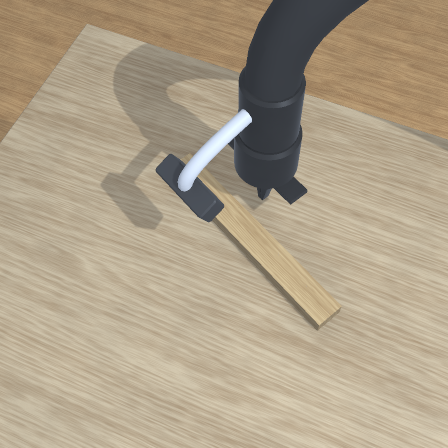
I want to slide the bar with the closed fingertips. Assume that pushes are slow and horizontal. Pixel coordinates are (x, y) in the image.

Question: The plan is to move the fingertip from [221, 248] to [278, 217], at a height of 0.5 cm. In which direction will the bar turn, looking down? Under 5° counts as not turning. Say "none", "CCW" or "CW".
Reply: CW
